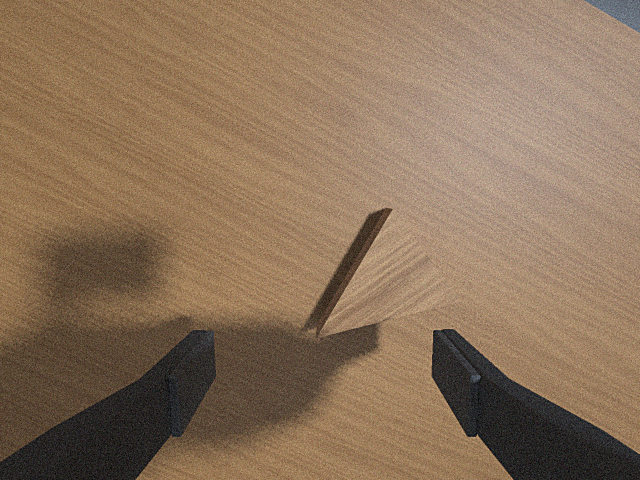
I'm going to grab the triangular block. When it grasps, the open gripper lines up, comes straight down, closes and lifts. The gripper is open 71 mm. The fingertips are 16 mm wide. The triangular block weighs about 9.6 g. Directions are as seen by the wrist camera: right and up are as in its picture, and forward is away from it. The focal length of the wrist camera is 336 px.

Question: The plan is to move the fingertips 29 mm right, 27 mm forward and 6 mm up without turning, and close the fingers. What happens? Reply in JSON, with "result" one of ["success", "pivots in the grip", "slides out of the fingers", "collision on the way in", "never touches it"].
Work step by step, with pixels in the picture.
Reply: Open fingertips: [307, 315] and [481, 314]
Their height above the table: 6 mm
Way in: clear.
The fingers overlap it by 7 mm from their tips.
Width at the pads: 33 mm
Once gripped, the pads press on it about 25° from head-on.
Weight: about 9.6 g
Center of mass: [386, 279], 14 mm horizontally from the middle of where it's gripped
The pads can hold that.
Answer: {"result": "success"}

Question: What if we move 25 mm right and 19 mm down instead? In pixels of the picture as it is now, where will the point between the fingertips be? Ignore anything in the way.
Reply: [398, 410]

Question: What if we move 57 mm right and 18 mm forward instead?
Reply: [472, 337]
